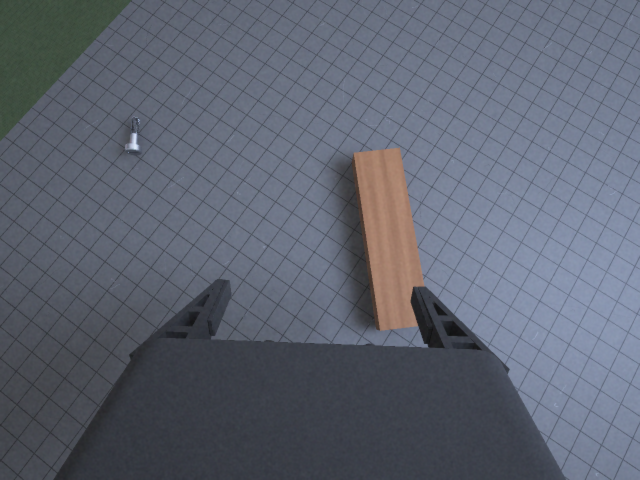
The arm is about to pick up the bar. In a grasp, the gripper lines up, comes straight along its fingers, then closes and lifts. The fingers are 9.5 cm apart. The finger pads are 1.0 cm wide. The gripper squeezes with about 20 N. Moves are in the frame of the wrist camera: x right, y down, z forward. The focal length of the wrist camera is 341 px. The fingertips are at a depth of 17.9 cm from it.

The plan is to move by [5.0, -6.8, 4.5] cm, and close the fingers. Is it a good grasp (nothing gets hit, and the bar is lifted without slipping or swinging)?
No.

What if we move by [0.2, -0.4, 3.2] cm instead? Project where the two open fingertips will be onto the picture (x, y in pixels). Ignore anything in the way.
[247, 273] and [400, 279]

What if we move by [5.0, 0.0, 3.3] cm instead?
[325, 280] and [478, 285]

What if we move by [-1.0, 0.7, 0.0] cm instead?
[211, 300] and [391, 307]

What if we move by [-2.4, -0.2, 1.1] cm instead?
[194, 281] and [363, 287]

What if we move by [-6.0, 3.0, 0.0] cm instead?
[116, 344] and [296, 350]

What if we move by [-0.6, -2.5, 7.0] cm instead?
[248, 239] and [378, 244]

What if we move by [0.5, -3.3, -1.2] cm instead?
[234, 223] and [427, 229]

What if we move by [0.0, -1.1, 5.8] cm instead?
[252, 260] and [389, 265]
